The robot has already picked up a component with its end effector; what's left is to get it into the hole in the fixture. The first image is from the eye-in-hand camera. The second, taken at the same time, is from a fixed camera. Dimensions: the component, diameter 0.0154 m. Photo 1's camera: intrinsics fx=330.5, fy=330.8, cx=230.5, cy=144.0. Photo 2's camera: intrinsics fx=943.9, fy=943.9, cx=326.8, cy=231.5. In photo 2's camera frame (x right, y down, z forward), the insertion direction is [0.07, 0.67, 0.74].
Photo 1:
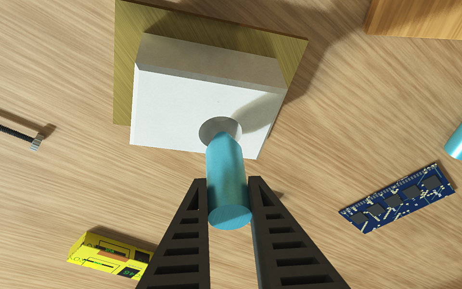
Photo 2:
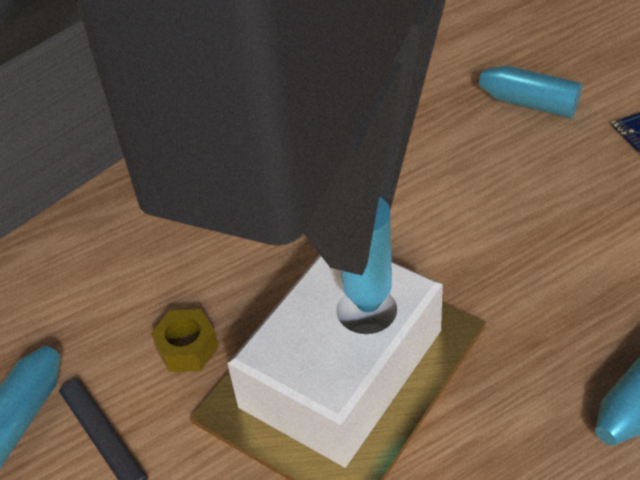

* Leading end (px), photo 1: [222, 137]
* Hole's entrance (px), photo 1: [220, 133]
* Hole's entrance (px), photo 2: [366, 309]
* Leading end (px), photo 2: [368, 303]
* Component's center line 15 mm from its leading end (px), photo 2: [366, 272]
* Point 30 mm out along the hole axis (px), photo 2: [363, 247]
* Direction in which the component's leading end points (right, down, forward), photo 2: [0.07, 0.67, 0.74]
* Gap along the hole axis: 3 mm
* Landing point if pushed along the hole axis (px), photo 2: [368, 308]
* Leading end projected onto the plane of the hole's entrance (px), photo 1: [222, 134]

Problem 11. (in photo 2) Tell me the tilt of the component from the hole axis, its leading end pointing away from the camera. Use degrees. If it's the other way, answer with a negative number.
0

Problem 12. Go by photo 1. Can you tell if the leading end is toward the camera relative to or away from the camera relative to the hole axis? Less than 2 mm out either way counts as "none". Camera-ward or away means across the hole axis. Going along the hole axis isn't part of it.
none

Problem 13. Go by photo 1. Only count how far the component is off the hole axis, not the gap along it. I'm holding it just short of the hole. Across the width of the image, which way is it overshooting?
To the right.
